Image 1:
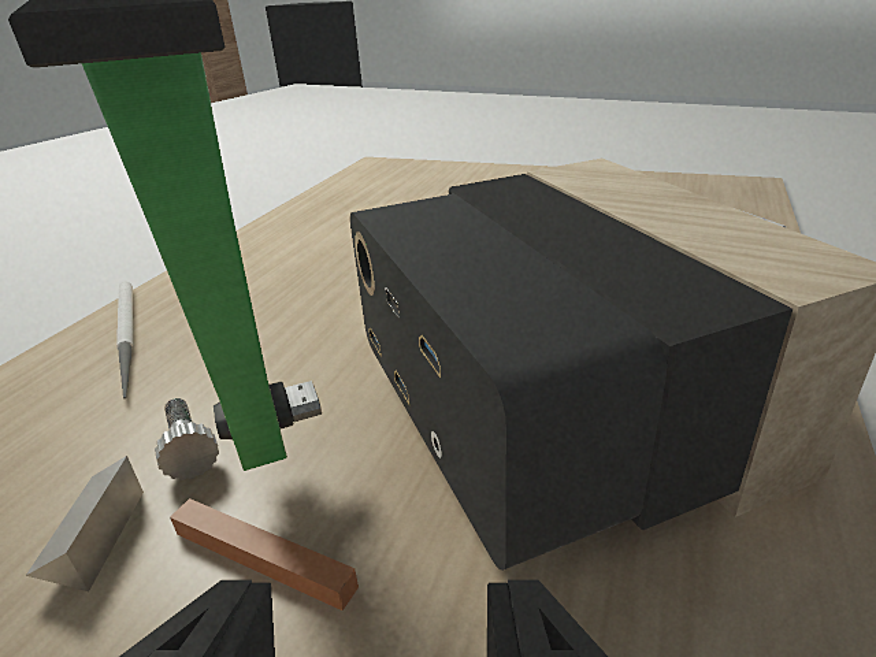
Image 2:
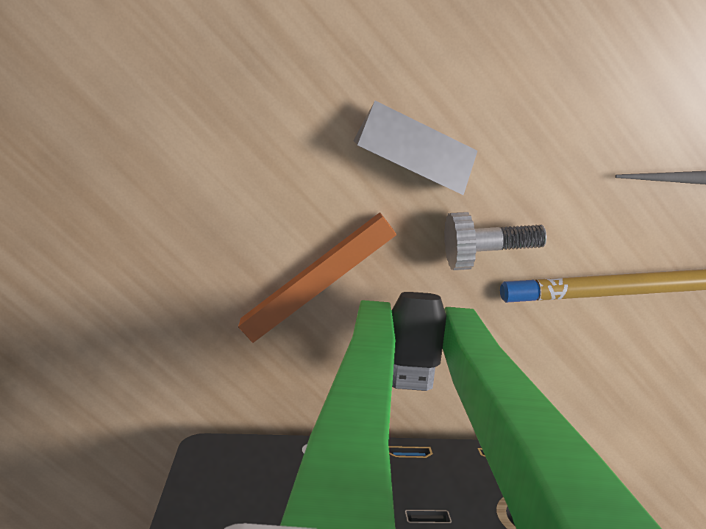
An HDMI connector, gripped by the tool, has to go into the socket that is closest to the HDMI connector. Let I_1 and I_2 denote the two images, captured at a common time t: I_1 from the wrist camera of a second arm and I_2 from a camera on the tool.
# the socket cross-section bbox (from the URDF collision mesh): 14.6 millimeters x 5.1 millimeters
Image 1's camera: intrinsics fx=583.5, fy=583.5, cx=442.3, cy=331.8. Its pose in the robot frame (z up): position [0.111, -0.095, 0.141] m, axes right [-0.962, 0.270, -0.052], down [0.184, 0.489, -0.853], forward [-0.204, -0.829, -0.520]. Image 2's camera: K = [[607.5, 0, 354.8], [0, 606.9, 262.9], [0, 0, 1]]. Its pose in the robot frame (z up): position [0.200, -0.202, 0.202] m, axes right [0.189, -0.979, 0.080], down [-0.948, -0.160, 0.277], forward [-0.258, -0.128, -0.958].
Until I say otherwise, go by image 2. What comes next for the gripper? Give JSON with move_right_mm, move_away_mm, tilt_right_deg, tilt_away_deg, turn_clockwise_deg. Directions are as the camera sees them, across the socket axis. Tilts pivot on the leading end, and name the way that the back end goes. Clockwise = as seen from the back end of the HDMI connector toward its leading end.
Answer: {"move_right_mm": 2.1, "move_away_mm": 9.5, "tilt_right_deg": 0, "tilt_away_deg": 0, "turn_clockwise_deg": -5}
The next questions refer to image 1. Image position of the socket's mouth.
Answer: (401, 385)
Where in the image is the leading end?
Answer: (316, 395)
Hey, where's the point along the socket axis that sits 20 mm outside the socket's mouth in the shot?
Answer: (345, 401)
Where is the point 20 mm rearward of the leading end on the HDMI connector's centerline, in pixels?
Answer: (252, 412)
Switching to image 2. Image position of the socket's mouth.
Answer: (409, 452)
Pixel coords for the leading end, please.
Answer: (410, 386)
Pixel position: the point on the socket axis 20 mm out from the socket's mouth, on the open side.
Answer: (415, 400)
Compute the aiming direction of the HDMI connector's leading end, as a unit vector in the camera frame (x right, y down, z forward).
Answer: [-0.08, 0.96, 0.27]
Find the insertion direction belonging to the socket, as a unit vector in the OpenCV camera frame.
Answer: [-0.08, 0.96, 0.27]
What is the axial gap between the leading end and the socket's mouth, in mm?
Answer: 29.3
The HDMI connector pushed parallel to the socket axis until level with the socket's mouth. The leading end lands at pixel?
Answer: (401, 466)
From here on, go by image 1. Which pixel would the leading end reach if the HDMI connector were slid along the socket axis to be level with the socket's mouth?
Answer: (403, 371)
